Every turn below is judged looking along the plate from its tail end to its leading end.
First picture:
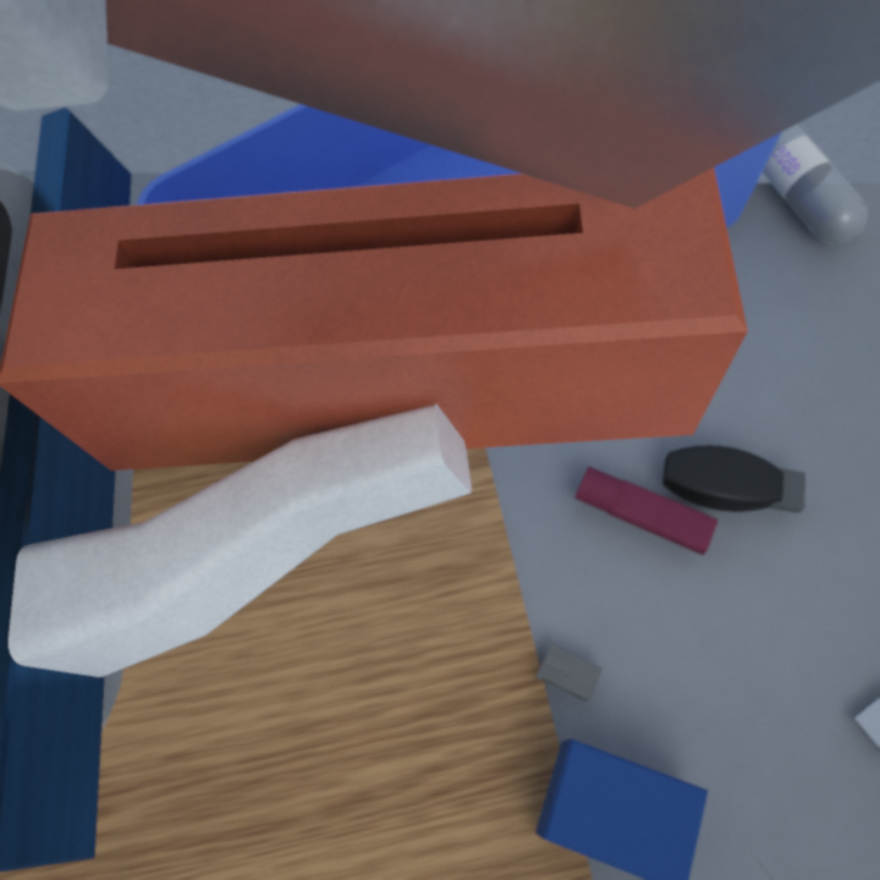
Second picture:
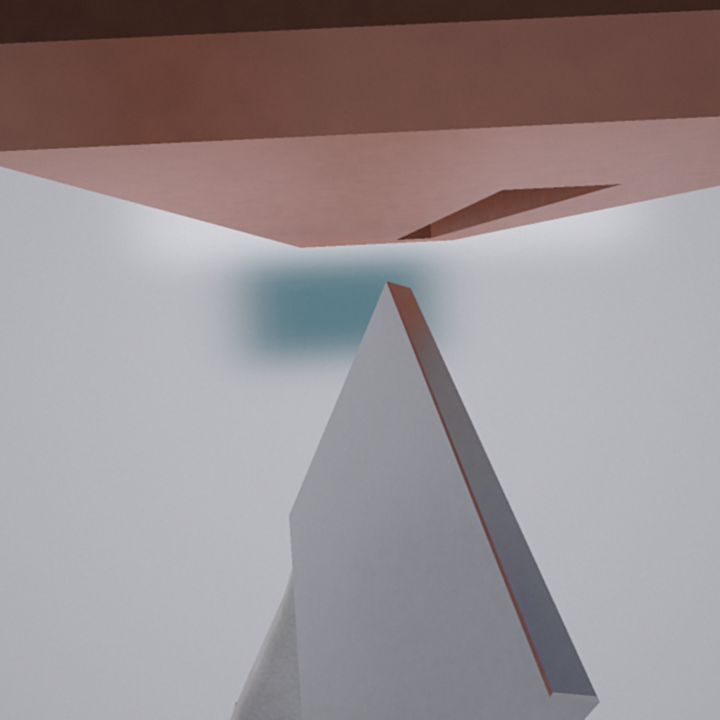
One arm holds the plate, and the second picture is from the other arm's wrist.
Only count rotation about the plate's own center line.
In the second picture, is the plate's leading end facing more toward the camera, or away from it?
toward
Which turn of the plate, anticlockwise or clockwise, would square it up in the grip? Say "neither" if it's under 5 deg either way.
anticlockwise
